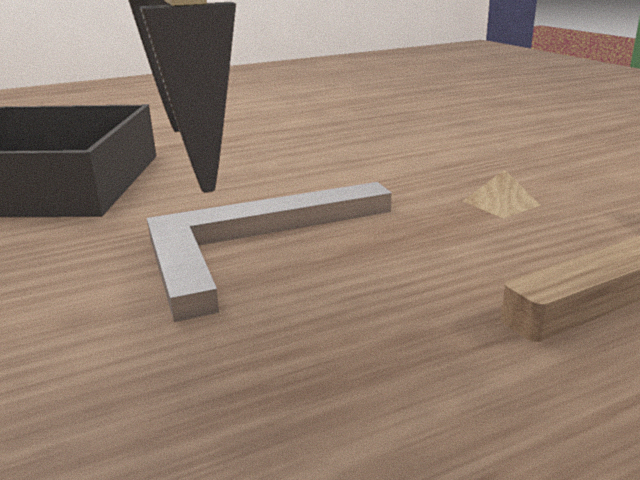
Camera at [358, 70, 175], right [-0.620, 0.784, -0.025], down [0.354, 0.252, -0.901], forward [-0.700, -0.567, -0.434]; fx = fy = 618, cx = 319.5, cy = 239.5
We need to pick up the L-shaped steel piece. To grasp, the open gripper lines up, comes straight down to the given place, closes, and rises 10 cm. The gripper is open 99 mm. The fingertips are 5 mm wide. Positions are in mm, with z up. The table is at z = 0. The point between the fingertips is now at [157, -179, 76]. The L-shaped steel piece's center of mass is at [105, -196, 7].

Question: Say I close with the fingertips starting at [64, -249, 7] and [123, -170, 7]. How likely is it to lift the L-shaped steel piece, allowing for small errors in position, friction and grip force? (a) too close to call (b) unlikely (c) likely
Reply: c
